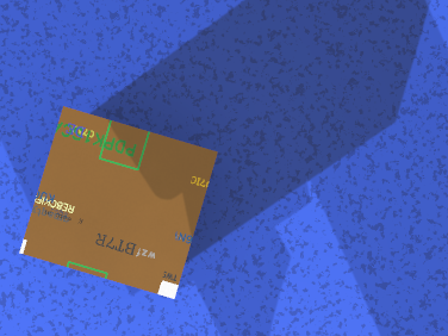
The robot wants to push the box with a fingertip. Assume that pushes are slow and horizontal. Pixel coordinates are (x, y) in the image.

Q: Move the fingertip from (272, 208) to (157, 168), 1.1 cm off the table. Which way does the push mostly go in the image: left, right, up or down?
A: left

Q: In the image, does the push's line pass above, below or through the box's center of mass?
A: Above it

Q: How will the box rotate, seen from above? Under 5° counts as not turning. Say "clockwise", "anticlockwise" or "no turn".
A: anticlockwise
